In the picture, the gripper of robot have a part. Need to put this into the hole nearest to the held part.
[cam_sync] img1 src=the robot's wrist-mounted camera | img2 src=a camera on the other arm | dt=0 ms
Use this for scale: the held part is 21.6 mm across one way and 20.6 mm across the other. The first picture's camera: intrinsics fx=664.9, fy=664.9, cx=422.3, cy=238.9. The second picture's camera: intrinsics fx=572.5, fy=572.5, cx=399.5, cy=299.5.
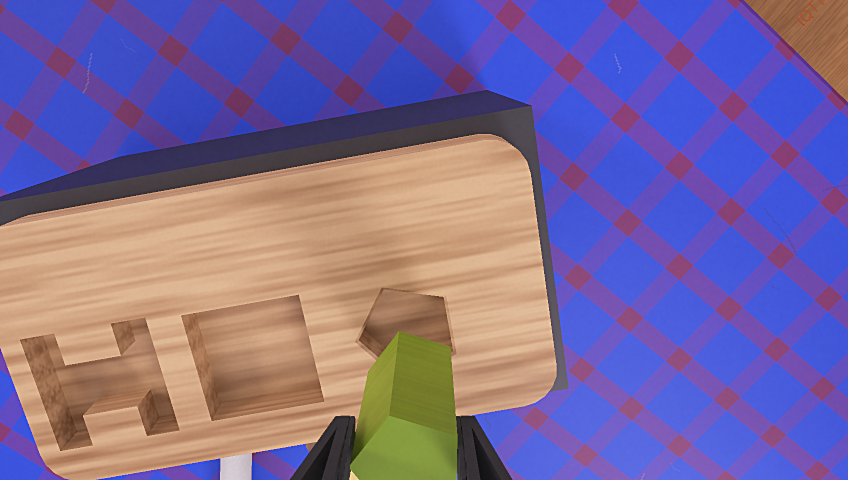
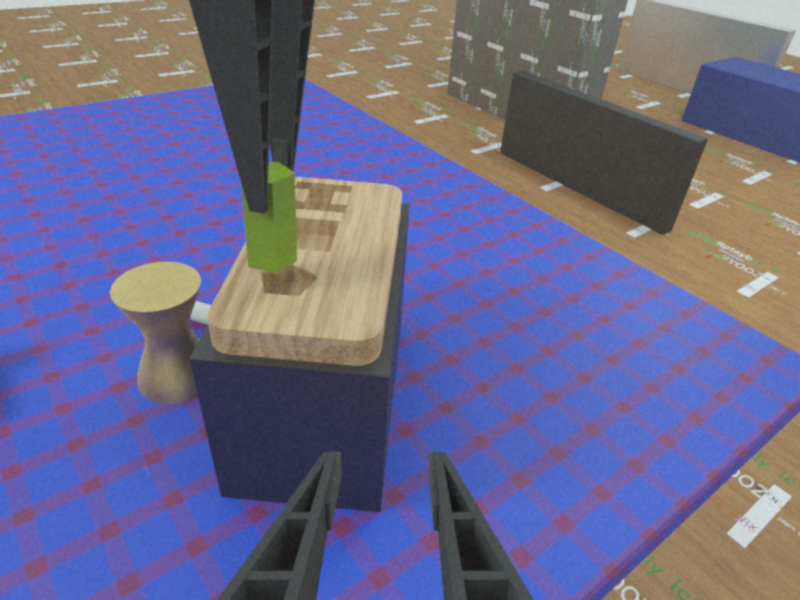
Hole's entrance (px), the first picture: (408, 332)
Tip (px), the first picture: (413, 371)
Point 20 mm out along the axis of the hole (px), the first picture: (408, 366)
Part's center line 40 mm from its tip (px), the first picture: (408, 461)
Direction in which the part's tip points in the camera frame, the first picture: [0.01, -0.24, 0.97]
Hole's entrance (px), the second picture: (286, 279)
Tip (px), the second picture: (271, 260)
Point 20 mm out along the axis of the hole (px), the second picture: (283, 242)
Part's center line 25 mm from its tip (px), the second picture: (268, 209)
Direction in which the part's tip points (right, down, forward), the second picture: [-0.08, 0.81, 0.58]
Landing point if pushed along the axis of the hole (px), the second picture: (273, 278)
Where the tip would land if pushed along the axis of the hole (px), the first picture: (413, 354)
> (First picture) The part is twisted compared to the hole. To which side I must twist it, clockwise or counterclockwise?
Counterclockwise
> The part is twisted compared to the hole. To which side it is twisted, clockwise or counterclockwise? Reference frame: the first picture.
Clockwise
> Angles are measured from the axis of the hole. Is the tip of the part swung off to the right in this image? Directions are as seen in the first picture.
Yes.
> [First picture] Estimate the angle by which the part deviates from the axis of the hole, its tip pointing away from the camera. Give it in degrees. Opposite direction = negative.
1
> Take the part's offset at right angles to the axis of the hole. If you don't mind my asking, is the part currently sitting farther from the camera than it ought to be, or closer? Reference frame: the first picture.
farther
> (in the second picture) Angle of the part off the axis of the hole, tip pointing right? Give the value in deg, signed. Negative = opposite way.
-2
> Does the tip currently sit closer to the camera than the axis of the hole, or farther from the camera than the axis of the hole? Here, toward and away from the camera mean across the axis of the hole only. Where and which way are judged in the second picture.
Farther
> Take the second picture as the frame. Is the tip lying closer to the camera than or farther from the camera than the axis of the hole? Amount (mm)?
Farther, 2 mm
